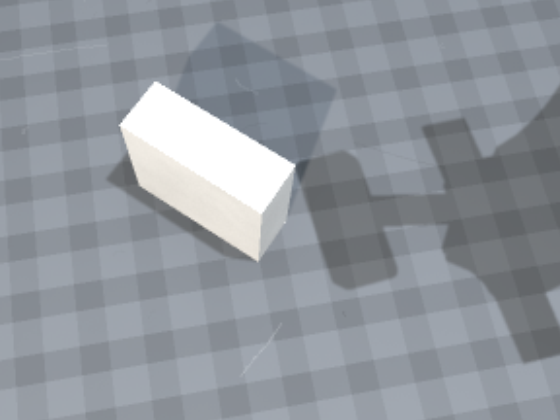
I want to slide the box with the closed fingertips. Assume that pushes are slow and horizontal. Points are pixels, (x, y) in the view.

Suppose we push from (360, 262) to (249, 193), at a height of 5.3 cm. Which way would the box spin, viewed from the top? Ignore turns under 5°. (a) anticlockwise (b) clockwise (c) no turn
c
